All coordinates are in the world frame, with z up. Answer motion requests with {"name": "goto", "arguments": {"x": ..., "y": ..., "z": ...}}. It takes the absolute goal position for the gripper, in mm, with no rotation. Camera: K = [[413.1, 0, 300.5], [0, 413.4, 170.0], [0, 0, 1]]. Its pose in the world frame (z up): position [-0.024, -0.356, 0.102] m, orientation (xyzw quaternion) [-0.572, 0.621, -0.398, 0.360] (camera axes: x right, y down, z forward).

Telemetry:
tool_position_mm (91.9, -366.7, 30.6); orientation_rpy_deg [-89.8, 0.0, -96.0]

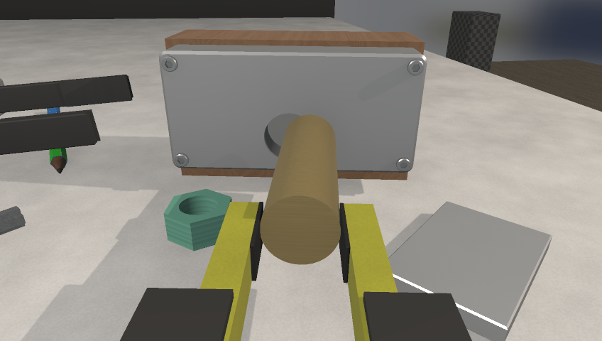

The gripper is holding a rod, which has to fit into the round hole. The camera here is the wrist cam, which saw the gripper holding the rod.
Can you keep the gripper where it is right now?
{"name": "goto", "arguments": {"x": 91.9, "y": -366.7, "z": 30.6}}
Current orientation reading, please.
[-89.8, 0.0, -96.0]
